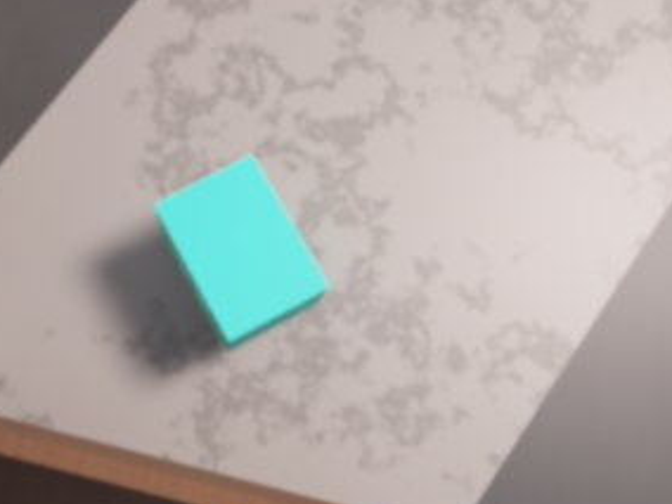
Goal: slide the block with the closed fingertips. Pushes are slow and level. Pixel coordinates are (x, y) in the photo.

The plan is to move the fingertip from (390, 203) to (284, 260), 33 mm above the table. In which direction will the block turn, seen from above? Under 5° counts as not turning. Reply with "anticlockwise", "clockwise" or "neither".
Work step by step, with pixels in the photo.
In the photo, it goes mostly left.
The center of mass is at (239, 258). Projected to the push's height, it's at (240, 249).
The push's line passes below the center of mass.
Pushing left, below the center of mass, turns it clockwise.
Answer: clockwise
